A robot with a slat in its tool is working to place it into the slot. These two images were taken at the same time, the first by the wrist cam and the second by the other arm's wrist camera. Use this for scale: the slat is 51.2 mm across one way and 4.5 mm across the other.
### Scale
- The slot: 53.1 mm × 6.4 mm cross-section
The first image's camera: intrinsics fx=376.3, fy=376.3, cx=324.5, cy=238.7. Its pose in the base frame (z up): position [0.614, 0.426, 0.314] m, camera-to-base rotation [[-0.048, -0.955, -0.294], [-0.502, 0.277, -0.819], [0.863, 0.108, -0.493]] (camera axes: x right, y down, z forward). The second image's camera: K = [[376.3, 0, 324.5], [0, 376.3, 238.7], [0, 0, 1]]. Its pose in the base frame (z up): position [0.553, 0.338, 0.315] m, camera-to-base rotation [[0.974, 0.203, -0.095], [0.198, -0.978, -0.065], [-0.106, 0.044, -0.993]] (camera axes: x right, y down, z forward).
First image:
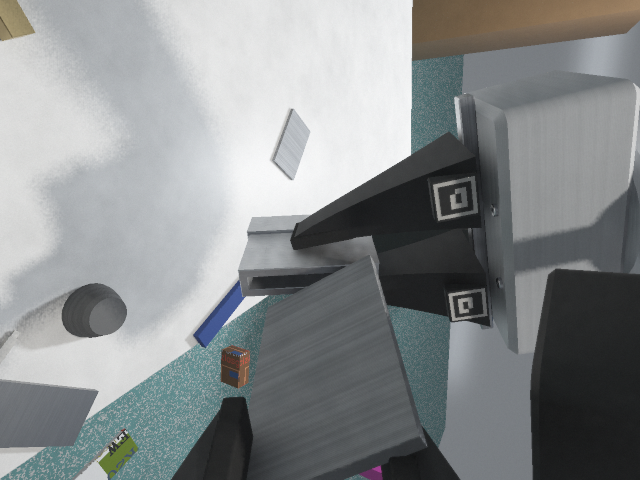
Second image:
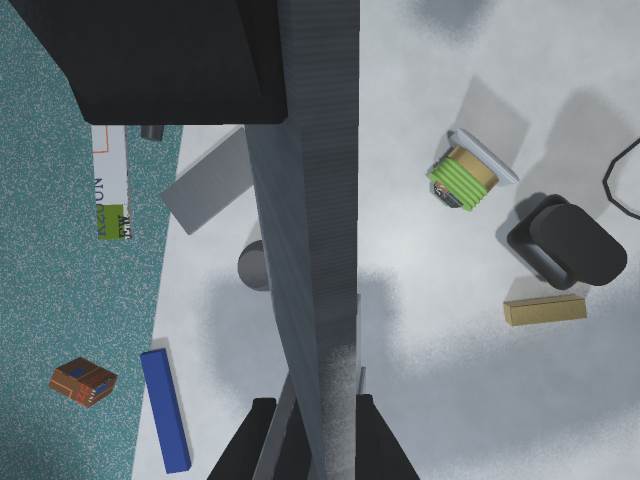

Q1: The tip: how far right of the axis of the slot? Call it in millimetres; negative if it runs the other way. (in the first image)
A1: +4
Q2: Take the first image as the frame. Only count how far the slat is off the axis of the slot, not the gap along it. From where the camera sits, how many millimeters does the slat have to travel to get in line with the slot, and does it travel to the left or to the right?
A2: 4 mm, to the left
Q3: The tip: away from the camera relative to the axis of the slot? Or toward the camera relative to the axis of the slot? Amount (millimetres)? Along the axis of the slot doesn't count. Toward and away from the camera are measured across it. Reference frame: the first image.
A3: 1 mm away
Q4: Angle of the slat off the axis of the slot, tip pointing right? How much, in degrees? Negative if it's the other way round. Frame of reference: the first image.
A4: 0
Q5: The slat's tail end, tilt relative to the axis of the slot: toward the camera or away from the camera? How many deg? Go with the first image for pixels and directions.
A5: 1 degree toward
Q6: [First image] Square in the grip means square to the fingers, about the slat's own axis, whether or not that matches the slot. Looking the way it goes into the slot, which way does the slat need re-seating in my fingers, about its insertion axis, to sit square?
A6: Clockwise
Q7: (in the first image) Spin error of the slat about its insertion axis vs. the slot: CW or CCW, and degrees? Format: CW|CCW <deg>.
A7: CCW 28
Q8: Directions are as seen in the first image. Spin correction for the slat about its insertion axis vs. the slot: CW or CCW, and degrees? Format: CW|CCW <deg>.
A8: CW 28
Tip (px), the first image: (319, 285)
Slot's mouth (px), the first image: (309, 280)
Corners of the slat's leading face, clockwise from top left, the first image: (267, 307), (369, 254), (374, 262), (273, 314)
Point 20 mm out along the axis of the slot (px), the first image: (309, 309)
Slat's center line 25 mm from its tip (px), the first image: (320, 322)
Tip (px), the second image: (304, 387)
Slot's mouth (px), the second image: (315, 376)
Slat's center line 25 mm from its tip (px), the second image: (295, 303)
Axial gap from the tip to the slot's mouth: 1 mm
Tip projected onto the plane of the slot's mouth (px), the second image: (304, 391)
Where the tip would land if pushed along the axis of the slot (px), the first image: (319, 283)
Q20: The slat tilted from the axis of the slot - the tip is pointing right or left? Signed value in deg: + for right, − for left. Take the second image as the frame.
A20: -1
